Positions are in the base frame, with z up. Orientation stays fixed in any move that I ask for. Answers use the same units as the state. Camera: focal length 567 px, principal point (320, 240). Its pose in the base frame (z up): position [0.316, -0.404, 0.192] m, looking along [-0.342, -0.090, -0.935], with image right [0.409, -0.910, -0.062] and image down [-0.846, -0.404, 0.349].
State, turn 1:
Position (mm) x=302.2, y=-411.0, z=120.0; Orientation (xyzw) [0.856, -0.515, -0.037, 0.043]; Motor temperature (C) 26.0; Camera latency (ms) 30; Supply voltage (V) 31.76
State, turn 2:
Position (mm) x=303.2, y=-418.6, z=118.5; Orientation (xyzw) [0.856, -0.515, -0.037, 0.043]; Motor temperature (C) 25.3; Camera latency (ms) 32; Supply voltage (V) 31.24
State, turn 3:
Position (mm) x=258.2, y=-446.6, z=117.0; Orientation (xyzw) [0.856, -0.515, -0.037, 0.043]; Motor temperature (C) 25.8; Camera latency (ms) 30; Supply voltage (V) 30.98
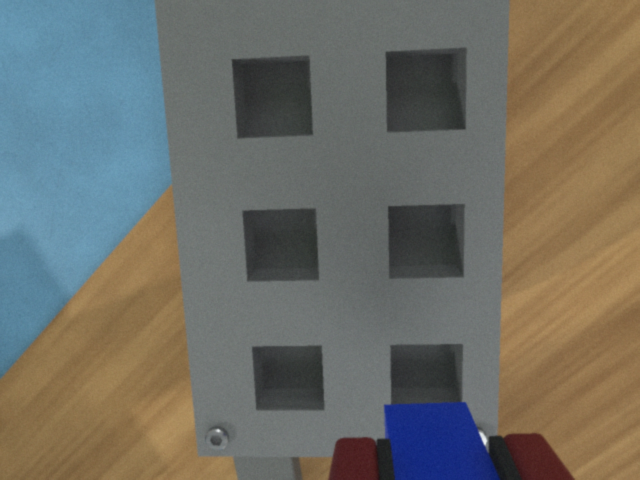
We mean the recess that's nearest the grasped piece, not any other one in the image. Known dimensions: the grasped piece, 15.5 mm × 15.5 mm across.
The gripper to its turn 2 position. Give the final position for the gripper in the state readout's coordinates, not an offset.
x=303.2, y=-418.6, z=118.5

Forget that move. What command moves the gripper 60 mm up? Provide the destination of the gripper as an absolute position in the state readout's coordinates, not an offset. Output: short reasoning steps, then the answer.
Now at x=258.2, y=-446.6, z=117.0
Move by x=0.0, y=0.0, z=60.0
x: 258.2 + 0.0 = 258.2
y: -446.6 + 0.0 = -446.6
z: 117.0 + 60.0 = 177.0
Answer: x=258.2, y=-446.6, z=177.0
